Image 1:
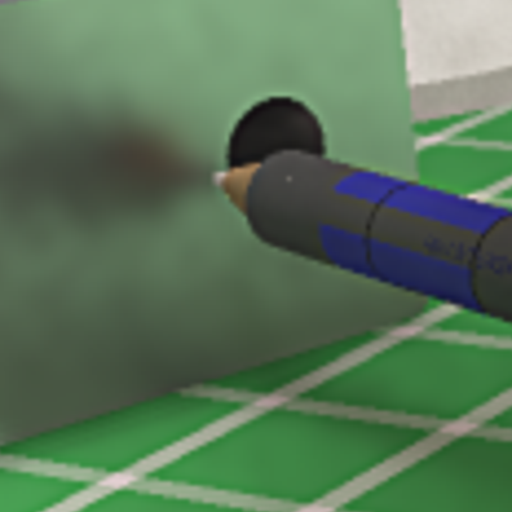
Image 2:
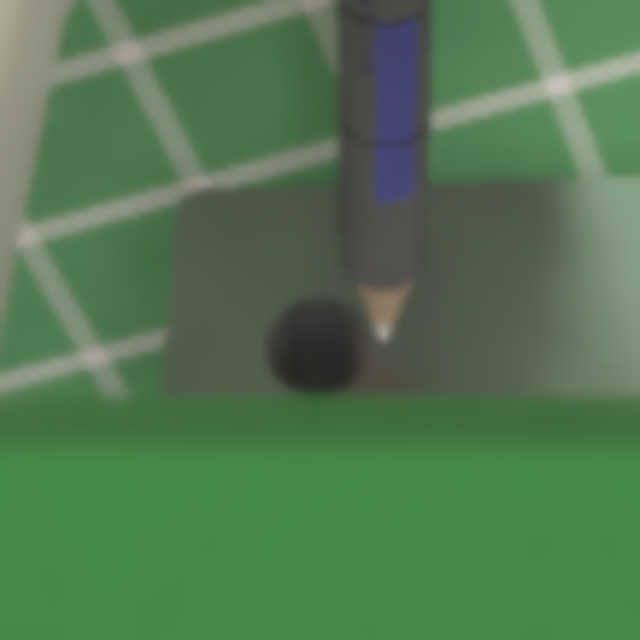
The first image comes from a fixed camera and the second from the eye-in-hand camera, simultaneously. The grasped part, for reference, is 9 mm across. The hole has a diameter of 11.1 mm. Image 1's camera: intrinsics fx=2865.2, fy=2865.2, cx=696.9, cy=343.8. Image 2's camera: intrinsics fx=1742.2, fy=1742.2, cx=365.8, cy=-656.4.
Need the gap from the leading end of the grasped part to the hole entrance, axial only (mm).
0 mm

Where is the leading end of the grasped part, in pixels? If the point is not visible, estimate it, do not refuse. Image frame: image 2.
(383, 335)

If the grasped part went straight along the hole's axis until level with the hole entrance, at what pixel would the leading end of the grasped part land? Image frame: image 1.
(216, 178)

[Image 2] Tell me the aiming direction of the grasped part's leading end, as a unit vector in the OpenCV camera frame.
[0.00, 0.92, 0.38]

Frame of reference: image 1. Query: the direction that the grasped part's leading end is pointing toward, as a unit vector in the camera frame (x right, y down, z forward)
[-0.65, -0.20, 0.73]

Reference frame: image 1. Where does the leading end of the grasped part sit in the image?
(217, 178)

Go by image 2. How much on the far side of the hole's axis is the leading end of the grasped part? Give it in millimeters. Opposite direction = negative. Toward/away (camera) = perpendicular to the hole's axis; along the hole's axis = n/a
+1

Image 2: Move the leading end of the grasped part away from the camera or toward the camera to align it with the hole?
toward

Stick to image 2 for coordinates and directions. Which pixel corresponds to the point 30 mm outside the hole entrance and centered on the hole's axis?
(314, 129)

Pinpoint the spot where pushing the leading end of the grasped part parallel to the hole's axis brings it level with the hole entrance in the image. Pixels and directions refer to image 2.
(383, 336)

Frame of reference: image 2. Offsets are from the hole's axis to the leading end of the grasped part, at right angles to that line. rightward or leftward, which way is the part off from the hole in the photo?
rightward

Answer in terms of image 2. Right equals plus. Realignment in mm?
-7 mm

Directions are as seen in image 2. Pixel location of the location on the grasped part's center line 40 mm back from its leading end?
(384, 39)

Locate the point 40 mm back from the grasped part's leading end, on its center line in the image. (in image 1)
(470, 254)

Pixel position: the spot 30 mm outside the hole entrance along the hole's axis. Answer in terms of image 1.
(463, 205)

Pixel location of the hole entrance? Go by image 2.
(318, 345)

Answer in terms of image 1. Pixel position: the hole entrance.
(276, 154)

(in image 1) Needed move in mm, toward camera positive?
-6 mm

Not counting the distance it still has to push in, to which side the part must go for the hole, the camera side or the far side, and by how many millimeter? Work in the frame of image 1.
To the far side, 6 mm.
